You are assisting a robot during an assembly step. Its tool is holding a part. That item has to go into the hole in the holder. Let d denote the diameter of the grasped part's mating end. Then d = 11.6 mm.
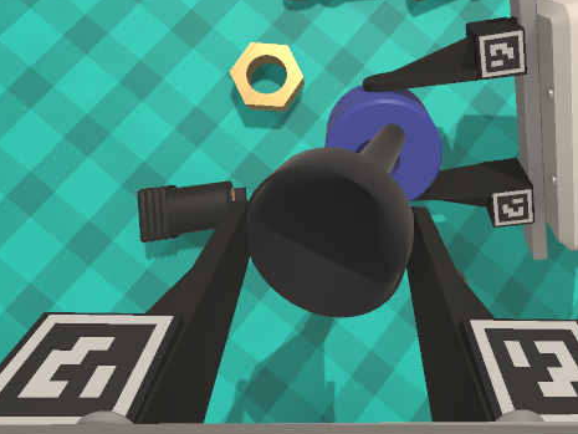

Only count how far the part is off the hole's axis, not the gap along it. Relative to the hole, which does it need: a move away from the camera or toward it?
away
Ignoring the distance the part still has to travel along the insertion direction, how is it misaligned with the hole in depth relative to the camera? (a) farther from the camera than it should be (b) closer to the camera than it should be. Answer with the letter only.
b
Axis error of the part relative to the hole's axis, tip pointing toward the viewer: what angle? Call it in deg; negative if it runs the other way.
-5
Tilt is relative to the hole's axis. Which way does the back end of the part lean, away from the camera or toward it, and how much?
Toward the camera, 5 degrees.
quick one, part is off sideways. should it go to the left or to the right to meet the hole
to the left
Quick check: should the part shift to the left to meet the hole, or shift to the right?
It should shift to the left.
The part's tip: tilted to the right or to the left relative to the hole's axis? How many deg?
Right, 18°
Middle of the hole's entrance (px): [376, 161]
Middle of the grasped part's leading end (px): [392, 136]
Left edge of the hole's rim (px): [352, 166]
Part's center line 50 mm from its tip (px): [346, 206]
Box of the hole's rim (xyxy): [352, 138, 400, 182]
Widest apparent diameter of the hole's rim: 48 px
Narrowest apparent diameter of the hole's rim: 43 px
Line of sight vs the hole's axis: 25°
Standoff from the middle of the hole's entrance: 12.6 mm
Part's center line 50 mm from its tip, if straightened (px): [413, 213]
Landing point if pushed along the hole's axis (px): [388, 124]
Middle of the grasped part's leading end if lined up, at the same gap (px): [378, 175]
